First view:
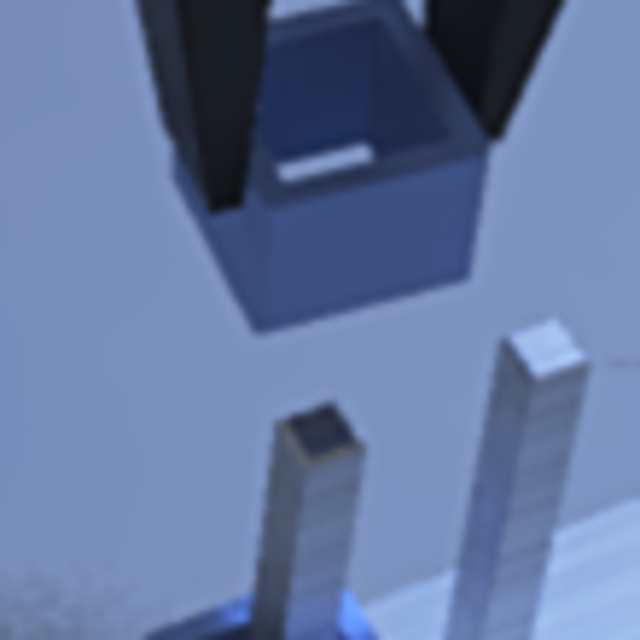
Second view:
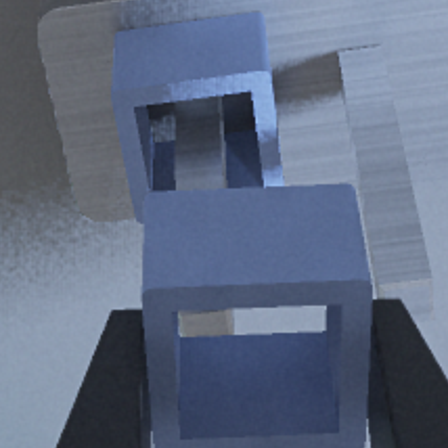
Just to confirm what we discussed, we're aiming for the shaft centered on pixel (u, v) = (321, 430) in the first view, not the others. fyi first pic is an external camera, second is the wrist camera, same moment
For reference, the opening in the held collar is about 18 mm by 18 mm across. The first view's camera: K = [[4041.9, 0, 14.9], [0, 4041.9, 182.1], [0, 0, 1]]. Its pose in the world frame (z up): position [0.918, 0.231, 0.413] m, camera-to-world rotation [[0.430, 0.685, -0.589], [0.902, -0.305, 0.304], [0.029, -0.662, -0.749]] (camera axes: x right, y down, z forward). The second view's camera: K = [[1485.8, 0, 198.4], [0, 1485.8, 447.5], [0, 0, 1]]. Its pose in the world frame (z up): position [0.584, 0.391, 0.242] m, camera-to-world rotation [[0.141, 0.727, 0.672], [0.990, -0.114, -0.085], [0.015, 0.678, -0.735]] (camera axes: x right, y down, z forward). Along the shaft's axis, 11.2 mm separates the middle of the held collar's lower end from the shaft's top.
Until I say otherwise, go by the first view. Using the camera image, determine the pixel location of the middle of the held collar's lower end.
(319, 225)

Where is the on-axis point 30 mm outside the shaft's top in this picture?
(347, 239)

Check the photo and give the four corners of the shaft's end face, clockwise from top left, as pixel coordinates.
(283, 419), (332, 401), (359, 441), (309, 460)

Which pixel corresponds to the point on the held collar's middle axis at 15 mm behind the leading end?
(330, 126)

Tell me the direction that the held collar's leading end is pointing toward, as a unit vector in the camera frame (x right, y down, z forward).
[-0.02, 0.68, 0.74]

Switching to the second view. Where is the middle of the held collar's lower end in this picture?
(251, 273)

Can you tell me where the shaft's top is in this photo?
(206, 330)

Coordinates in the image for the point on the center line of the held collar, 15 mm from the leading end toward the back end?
(256, 350)

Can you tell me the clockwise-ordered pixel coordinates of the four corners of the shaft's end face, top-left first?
(181, 315), (224, 310), (230, 344), (187, 349)

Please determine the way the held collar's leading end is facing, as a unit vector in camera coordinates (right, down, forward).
[-0.01, -0.66, 0.75]

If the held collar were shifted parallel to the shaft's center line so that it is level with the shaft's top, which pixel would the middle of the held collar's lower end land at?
(247, 220)

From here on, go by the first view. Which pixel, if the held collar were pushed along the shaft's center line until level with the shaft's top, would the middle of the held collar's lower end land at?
(310, 295)

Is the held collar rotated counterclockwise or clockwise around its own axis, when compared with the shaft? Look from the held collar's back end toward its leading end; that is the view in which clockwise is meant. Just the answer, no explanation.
Clockwise

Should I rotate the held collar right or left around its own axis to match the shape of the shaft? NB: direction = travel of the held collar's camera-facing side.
Right

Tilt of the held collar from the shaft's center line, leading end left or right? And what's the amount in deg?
Right, 1°

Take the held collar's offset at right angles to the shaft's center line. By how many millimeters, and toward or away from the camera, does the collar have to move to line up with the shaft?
17.8 mm toward the camera.

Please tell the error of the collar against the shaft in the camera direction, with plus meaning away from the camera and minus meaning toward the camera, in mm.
+17.8 mm

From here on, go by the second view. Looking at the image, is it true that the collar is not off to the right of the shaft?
No
